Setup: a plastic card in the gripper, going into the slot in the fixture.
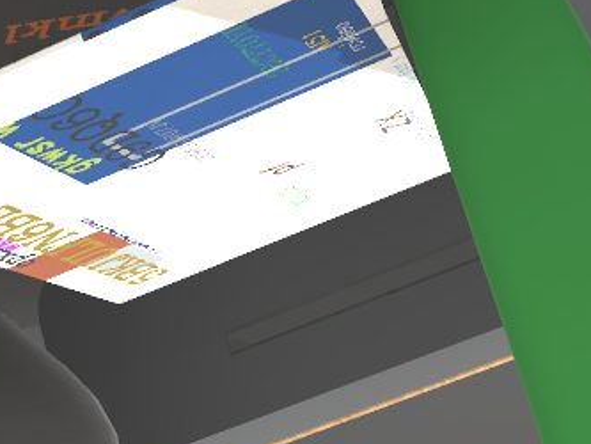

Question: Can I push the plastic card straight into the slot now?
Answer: Yes. It's lined up and straight, so guide it straight in.
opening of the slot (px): (374, 286)
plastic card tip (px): (293, 230)
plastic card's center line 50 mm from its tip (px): (174, 153)
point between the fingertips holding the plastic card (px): (164, 122)
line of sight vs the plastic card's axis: 17°
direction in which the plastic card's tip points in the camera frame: [0.33, 0.28, 0.90]

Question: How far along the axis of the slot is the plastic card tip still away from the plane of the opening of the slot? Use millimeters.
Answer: Can't tell exactly from nearly end-on: probably 46 to 72 mm. A side view would settle it.
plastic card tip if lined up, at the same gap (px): (289, 232)
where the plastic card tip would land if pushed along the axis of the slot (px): (378, 285)
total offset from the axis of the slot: 1 mm
